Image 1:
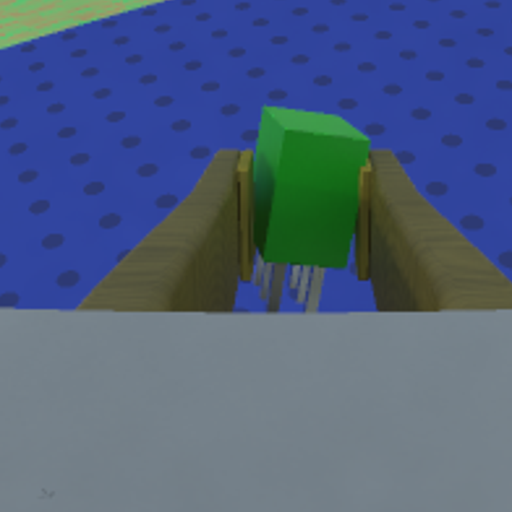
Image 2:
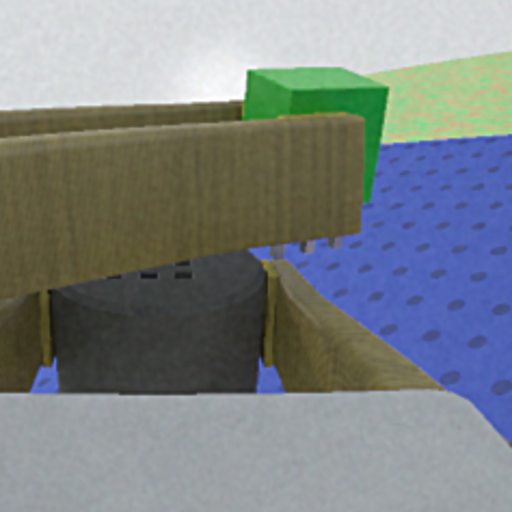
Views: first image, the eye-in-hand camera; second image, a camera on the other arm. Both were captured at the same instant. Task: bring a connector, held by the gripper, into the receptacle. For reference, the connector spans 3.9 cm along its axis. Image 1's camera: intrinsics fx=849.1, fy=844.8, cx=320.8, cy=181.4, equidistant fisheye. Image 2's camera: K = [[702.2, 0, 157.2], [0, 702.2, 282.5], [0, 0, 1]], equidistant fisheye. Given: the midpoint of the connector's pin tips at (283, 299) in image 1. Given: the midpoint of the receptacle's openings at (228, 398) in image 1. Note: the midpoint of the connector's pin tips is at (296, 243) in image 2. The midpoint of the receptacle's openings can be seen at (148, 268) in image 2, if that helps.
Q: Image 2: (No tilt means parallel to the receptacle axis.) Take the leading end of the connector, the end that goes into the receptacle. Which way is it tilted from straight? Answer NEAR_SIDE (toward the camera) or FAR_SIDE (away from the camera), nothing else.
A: FAR_SIDE
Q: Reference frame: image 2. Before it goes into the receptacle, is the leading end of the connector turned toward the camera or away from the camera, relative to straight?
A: away
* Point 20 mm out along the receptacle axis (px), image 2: (148, 185)
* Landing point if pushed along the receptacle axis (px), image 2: (294, 271)
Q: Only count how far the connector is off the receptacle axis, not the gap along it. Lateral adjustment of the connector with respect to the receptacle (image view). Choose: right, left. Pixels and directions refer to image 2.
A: Left
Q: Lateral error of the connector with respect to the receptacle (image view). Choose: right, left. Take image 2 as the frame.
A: Right
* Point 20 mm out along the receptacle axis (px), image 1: (230, 297)
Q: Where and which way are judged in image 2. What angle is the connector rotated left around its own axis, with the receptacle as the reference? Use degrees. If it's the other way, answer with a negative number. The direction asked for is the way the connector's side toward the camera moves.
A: -23.8
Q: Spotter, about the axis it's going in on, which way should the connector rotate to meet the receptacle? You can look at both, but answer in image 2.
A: Clockwise
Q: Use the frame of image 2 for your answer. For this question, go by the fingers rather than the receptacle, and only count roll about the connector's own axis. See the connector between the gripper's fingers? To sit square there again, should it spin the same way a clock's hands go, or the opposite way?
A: It should spin the same way as a clock's hands, by 12.2°.
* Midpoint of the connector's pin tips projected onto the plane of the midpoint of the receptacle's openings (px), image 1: (281, 328)
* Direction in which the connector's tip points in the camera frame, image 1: [-0.17, 0.96, 0.22]
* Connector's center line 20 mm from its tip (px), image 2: (308, 161)
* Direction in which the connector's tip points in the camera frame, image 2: [-0.04, 0.86, 0.51]
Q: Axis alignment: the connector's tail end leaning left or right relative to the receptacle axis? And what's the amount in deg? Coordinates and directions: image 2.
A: Right, 3.0 deg
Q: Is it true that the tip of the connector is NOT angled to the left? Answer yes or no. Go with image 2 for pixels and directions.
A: no
